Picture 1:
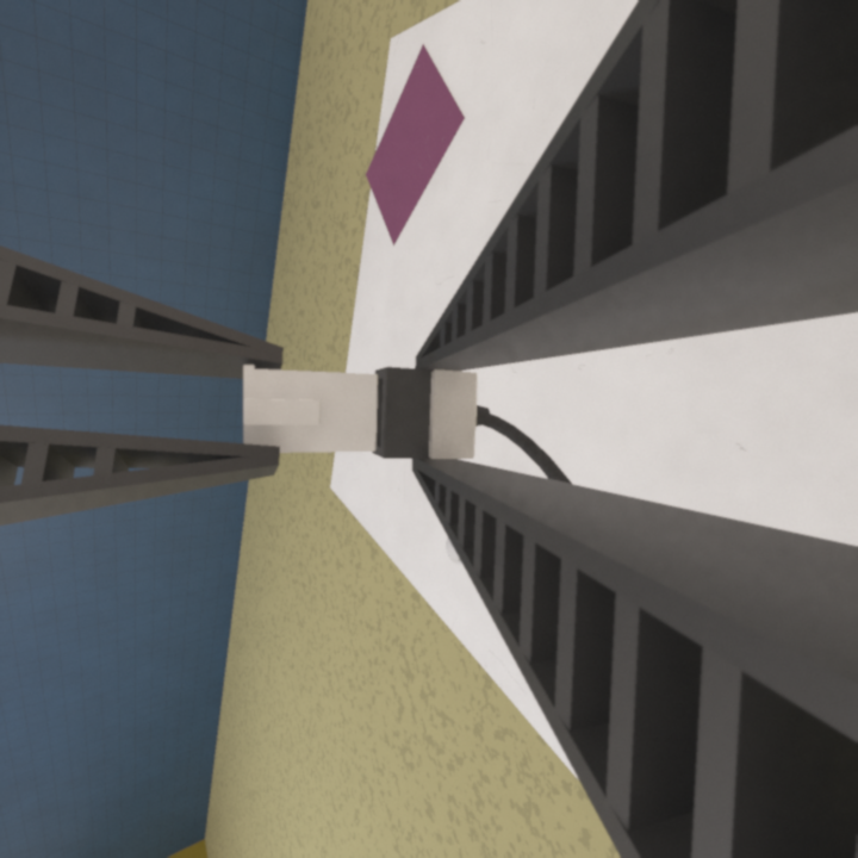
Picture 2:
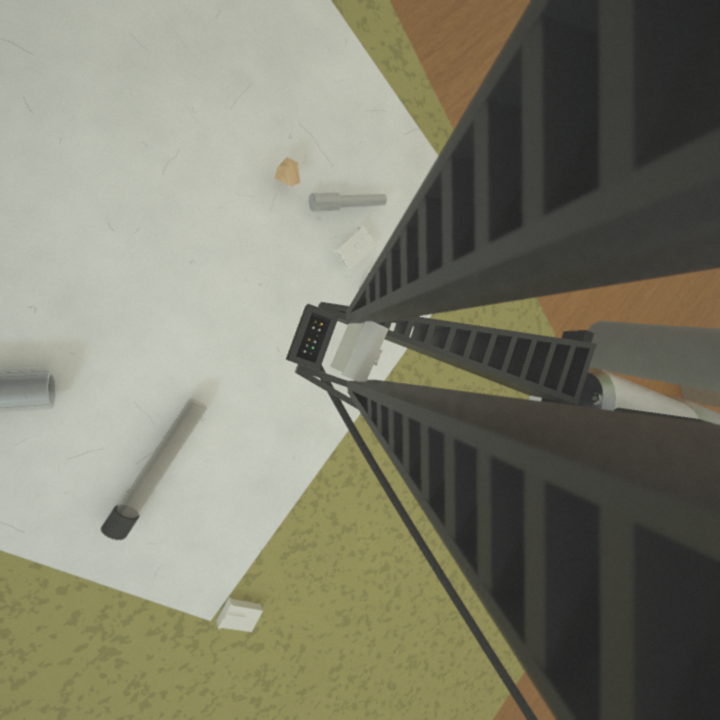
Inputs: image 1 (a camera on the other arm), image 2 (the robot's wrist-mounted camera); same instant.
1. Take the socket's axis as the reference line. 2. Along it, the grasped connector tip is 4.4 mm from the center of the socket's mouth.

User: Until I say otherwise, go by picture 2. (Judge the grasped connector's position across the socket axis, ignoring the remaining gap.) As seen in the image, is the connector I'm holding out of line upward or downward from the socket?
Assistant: downward
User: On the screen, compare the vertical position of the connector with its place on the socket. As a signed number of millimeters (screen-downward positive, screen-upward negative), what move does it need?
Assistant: -4.5 mm
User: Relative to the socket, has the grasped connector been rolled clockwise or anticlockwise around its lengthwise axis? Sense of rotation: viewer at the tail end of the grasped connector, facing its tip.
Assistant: Clockwise
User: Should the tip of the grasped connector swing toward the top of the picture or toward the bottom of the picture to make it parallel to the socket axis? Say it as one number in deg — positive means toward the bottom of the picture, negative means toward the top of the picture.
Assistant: 1.1
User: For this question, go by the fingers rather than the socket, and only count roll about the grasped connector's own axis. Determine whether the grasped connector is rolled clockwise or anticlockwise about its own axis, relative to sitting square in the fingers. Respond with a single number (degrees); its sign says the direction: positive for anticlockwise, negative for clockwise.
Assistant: -23.8
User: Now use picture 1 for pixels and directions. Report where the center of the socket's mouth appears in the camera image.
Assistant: (378, 412)
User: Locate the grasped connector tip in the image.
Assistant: (373, 411)
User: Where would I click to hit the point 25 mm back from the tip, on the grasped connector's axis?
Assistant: (263, 410)
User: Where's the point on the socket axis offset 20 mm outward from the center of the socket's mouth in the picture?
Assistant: (302, 409)
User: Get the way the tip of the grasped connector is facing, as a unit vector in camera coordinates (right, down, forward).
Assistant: [0.94, 0.00, 0.33]
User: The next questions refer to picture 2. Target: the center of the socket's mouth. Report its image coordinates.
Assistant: (313, 337)
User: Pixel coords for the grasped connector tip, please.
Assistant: (347, 349)
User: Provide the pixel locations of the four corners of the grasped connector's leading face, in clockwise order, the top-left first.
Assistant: (348, 324), (365, 331), (347, 373), (329, 366)
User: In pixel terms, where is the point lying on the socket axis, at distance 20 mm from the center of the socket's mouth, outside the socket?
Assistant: (321, 336)
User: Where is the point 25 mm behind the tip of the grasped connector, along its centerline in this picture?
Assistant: (362, 351)
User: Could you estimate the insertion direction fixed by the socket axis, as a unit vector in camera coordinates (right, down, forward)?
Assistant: [-0.24, -0.04, 0.97]
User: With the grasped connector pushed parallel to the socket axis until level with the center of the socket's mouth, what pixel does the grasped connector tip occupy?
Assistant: (345, 348)
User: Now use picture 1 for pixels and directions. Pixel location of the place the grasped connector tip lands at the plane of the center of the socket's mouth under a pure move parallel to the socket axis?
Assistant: (391, 412)
